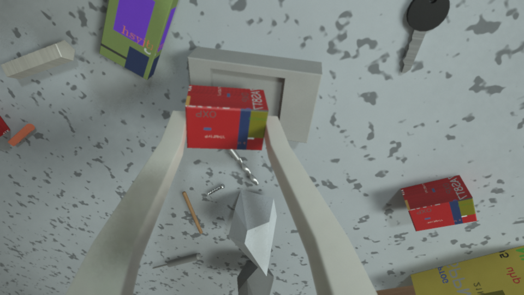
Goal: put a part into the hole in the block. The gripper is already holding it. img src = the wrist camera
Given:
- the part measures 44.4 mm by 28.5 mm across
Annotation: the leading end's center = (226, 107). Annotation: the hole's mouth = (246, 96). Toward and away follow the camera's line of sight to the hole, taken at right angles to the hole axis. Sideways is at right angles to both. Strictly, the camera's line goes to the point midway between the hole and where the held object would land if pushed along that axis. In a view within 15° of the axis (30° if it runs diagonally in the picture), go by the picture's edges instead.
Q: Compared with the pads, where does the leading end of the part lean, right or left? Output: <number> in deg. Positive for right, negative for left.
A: 0

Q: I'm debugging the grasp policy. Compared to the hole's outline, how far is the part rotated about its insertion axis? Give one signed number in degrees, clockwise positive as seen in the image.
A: 3°

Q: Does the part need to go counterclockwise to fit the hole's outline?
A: Yes

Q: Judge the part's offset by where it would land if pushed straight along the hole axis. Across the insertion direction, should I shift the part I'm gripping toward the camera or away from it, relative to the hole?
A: I should shift it toward the camera.

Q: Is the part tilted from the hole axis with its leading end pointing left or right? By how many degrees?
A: left, 14 degrees

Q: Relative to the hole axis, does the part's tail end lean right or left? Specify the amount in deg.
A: right, 14 degrees

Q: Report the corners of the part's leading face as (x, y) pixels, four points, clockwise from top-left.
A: (190, 85), (261, 90), (256, 126), (192, 123)

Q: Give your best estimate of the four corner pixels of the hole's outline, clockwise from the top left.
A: (210, 68), (285, 78), (279, 121), (212, 111)

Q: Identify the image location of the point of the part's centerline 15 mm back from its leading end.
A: (226, 120)

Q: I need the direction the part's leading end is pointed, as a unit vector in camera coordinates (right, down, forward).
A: [-0.11, -0.63, 0.77]

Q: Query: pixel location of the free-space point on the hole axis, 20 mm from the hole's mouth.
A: (240, 111)

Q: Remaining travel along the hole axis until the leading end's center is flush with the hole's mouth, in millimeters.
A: 14.4 mm

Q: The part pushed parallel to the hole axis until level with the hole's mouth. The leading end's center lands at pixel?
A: (231, 96)

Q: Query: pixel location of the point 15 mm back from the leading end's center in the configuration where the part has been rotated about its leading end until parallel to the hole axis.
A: (219, 119)
